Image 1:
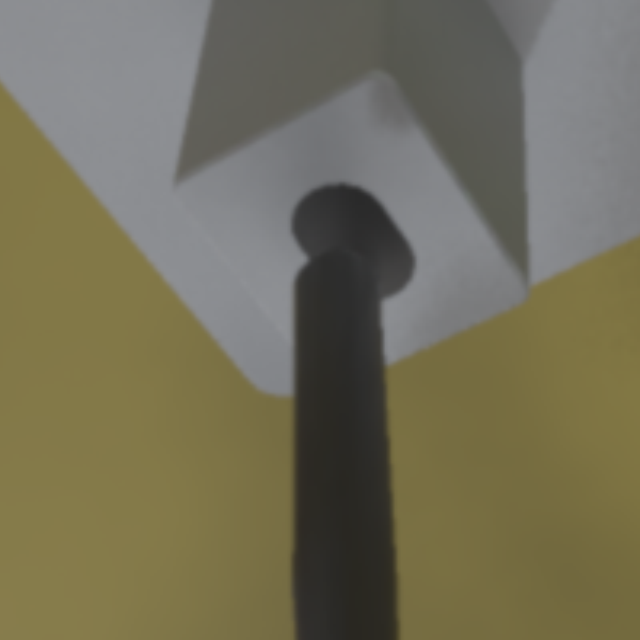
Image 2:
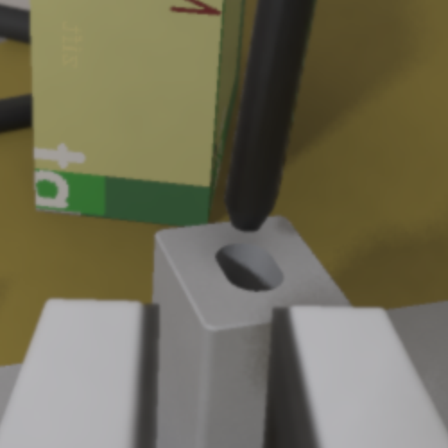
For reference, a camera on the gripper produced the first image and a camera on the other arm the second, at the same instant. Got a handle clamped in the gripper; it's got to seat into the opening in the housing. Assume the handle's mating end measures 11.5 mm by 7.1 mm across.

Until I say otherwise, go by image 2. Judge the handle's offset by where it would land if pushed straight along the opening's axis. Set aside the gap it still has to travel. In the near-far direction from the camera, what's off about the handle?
It's too far from the camera.

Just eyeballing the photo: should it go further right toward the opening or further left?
It should go further right.

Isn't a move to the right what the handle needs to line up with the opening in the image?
Yes

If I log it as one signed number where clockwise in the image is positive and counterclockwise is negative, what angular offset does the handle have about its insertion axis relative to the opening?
30°

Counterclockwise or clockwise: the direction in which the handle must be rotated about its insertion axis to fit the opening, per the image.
counterclockwise

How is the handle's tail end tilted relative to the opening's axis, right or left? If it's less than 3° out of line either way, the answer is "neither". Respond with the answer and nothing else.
Right

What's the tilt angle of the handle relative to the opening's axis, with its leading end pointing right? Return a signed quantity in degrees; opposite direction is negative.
-4
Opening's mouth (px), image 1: (353, 244)
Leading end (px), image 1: (336, 283)
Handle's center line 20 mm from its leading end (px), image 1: (341, 438)
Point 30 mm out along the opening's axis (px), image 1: (333, 483)
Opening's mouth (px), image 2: (249, 266)
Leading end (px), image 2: (247, 220)
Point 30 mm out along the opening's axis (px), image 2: (267, 72)
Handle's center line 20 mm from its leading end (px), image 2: (271, 89)
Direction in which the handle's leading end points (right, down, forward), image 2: [-0.12, 0.84, 0.52]
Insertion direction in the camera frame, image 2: [-0.04, 0.84, 0.54]
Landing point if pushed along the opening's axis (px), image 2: (243, 261)
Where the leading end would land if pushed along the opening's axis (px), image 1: (341, 233)

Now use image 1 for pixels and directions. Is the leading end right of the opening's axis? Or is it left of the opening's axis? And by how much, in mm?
1.1 mm left

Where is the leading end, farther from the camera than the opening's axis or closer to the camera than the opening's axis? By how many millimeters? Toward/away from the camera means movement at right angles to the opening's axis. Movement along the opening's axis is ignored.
1.0 mm closer

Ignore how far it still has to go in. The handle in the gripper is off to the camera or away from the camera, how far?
To the camera, 1.0 mm.

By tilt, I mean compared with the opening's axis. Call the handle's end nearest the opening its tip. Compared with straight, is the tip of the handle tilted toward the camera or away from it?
The tip is tilted 2° away from the camera.

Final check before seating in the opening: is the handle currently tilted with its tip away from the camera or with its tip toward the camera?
It is tilted with its tip 2° away from the camera.
